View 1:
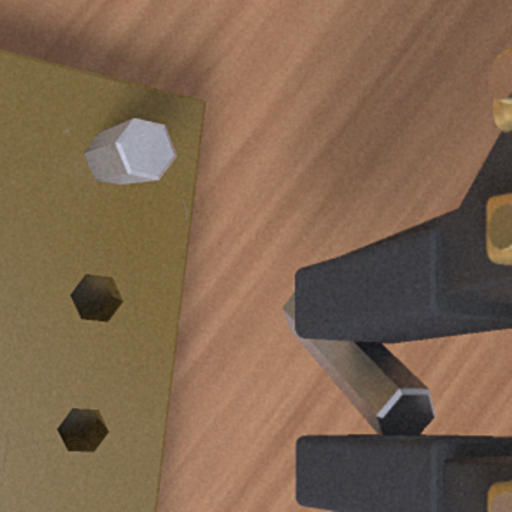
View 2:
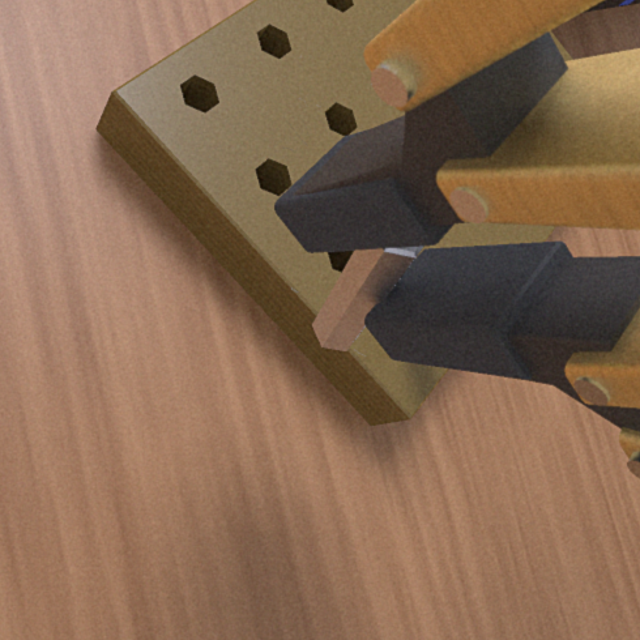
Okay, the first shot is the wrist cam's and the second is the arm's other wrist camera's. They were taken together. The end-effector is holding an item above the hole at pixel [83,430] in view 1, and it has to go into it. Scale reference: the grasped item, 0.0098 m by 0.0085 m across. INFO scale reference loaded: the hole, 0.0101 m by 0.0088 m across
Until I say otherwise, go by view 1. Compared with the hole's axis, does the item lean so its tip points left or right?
right

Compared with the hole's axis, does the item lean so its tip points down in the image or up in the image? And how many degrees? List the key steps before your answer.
Tip at [306, 308]
30 mm back along its center line: [376, 382]
If it were straight, that would be at [387, 329]
The difference has a component of 53.4 px down in the image
At about 6.62 px/mm, that's 53.4 / 6.62 = 8.1 mm
Its tail end leans asin(8.1 / 30) = 16° that way, so its tip points up in the image
Final answer: 16° up

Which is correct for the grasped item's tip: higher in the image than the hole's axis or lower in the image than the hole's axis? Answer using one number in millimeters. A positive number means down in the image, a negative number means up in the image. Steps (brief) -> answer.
Tip at [306, 308], hole at [83, 430]
Gap along the axis ≈ 29.3 mm
Pushed straight in, it lands at [250, 293]
Its miss has a component of 122.8 px up in the image
Scale that way ≈ 4.83 px/mm
Offset = 122.8 / 4.83 = 25.4 mm
Final answer: -25.4

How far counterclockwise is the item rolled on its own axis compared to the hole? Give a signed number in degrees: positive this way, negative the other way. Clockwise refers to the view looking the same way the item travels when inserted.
3

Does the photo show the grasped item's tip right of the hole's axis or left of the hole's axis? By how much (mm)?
36.0 mm right

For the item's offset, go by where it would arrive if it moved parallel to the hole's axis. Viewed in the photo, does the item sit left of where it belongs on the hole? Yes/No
No
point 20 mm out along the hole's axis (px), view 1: [101, 457]
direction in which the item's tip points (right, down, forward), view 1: [-0.40, -0.48, 0.78]
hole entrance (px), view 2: [273, 177]
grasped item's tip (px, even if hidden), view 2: [335, 330]
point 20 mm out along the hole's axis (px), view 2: [307, 144]
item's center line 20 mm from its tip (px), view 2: [363, 287]
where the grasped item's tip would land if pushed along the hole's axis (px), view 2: [278, 354]
